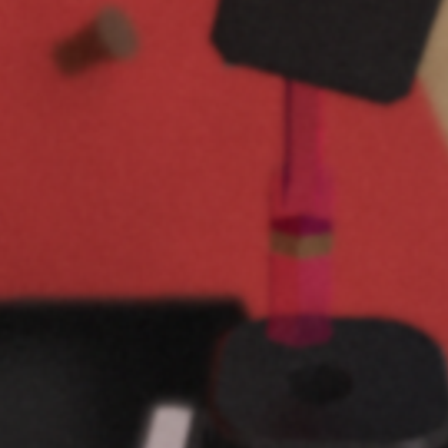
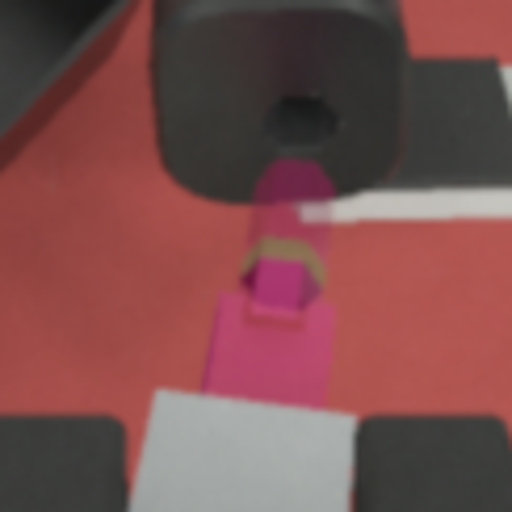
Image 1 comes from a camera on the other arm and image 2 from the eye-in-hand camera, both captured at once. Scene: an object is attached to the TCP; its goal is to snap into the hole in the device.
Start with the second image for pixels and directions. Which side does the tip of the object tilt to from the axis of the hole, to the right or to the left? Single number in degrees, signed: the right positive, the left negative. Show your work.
Tip at (296, 184)
30 mm back along its center line: (251, 477)
If it were straight, that would be at (314, 480)
The difference has a component of 63.0 px to the left
At about 13.71 px/mm, that's 63.0 / 13.71 = 4.6 mm
Its back end leans asin(4.6 / 30) = 9° that way, so its tip points to the right
Final answer: 9
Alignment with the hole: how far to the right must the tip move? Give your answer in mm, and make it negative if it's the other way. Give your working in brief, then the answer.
Tip at (296, 184), hole at (300, 124)
Gap along the axis ≈ 5.7 mm
Pushed straight in, it lands at (293, 140)
Its miss has a component of 8.1 px to the left
Scale that way ≈ 10.66 px/mm
Offset = 8.1 / 10.66 = 0.8 mm
Final answer: 0.8
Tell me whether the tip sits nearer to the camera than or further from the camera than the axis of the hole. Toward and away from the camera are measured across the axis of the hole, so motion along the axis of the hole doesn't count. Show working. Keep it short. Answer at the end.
The second image: tip at (296, 184), hole at (300, 124)
The first image: tip at (299, 332), hole at (317, 382)
Let g be the gap along the axis, d the offset away from the second image's camera, and s the offset to the right in the second image
s ≈ -0.8 mm
In the second image it looks 5.4 mm out along the axis: 0.68 g + 0.74 d = 5.4
In the first image it looks -2.1 mm across the axis (right is positive): -1.0 d + 0.05 s = -2.1
Solving: g = 5.7 mm, d = 2.1 mm
Final answer: Further
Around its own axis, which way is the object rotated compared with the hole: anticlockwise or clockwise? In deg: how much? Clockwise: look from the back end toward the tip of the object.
Clockwise, 3°
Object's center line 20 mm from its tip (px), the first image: (303, 144)
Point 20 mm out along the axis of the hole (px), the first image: (323, 213)
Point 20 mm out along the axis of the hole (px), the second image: (312, 291)
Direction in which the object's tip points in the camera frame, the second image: [0.15, -0.57, 0.81]
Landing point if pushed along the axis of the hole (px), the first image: (298, 377)
